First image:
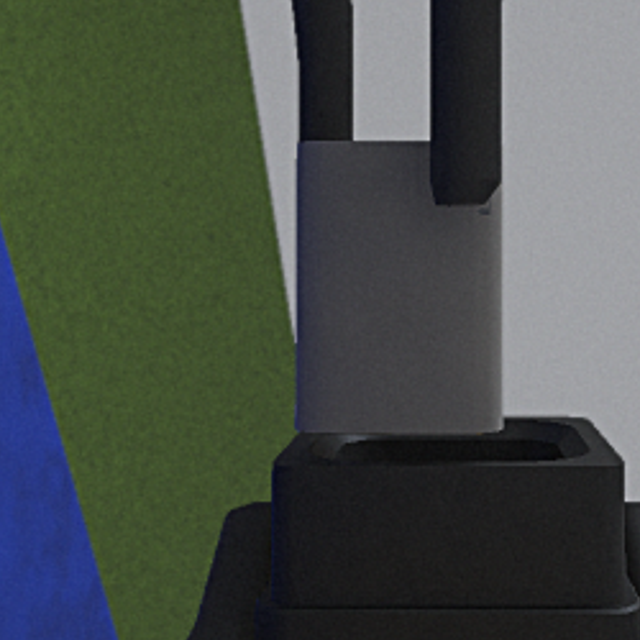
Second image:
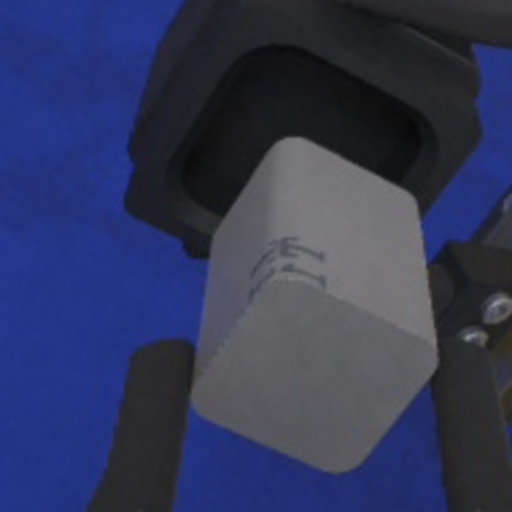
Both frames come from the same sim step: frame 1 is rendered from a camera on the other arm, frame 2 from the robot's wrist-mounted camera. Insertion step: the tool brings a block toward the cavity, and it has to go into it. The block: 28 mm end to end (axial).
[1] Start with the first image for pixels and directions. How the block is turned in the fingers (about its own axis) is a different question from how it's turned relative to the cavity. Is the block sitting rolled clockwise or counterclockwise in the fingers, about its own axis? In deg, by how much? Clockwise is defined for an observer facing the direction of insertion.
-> 30° clockwise
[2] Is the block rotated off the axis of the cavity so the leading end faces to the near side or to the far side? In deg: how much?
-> 0°
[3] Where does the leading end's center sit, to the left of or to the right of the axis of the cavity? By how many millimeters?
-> 5.0 mm left
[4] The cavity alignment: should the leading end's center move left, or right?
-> Right
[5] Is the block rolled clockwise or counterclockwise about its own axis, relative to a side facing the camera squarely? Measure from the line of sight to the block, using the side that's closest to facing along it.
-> Clockwise
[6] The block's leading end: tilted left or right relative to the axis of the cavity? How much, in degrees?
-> 0°
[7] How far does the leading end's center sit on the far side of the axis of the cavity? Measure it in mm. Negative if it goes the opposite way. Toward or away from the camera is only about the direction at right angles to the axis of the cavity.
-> -4.8
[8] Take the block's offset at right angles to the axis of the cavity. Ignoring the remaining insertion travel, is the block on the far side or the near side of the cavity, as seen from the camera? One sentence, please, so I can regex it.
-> It is on the near side.
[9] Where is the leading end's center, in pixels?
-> (402, 418)
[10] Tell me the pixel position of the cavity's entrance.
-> (449, 438)
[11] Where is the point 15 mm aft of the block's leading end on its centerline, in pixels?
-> (402, 274)
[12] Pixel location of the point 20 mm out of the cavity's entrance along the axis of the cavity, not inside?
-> (449, 253)
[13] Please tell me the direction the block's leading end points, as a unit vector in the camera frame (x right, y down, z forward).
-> [0.00, 1.00, -0.02]
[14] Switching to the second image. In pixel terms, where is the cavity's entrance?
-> (300, 168)
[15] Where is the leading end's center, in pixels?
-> (314, 226)
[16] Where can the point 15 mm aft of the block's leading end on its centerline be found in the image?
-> (313, 301)
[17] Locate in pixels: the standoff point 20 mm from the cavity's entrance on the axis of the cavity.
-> (297, 264)
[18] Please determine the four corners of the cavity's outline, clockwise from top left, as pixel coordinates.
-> (262, 43), (440, 137), (335, 281), (164, 198)
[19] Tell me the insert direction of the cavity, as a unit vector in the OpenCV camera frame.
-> [-0.02, -0.43, 0.90]
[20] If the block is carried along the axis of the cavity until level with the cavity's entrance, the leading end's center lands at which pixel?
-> (314, 214)
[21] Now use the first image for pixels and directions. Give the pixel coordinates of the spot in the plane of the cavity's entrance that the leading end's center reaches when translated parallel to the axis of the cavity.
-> (402, 445)
